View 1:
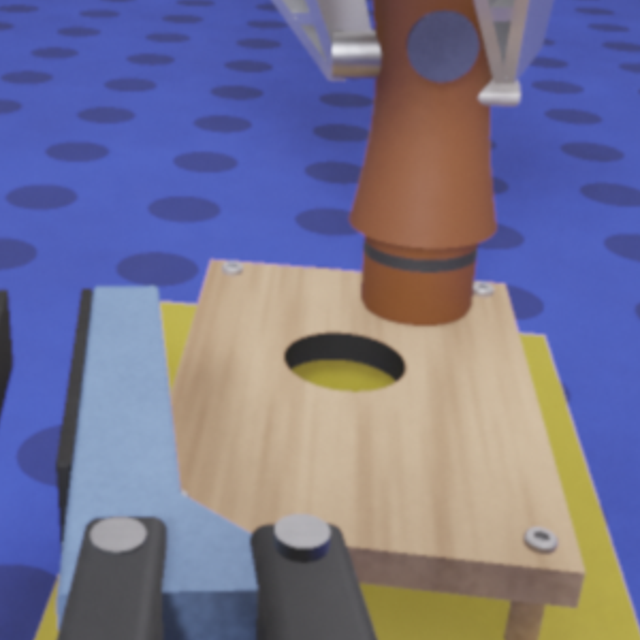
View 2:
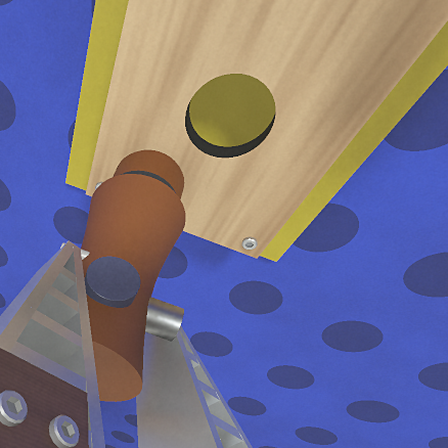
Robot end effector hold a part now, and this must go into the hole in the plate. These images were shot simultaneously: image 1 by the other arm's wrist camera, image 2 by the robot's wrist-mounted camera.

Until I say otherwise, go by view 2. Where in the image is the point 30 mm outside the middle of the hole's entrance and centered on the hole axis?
(210, 180)

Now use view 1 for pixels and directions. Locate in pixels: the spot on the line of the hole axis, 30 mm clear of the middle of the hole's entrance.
(359, 214)

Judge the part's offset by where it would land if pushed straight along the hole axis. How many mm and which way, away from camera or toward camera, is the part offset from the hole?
27.2 mm away from the camera.

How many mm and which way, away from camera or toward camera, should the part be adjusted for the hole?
27.2 mm toward the camera.

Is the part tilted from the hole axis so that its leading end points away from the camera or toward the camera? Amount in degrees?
toward, 1 degree

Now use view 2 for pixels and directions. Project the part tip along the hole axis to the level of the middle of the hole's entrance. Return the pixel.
(149, 178)

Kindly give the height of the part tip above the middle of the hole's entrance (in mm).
0.7 mm

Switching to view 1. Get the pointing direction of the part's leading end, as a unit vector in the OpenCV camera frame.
[0.01, 0.92, 0.40]

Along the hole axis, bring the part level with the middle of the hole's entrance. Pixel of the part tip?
(415, 306)

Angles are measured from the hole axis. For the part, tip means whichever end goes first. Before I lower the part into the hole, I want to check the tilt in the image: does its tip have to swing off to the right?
No

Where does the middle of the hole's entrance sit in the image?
(344, 360)

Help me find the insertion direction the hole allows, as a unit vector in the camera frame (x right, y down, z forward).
[-0.03, 0.91, 0.42]

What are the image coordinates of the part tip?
(415, 303)

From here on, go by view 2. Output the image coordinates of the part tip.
(149, 180)

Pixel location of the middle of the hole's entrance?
(228, 119)

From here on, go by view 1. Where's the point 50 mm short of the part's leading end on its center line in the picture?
(434, 67)
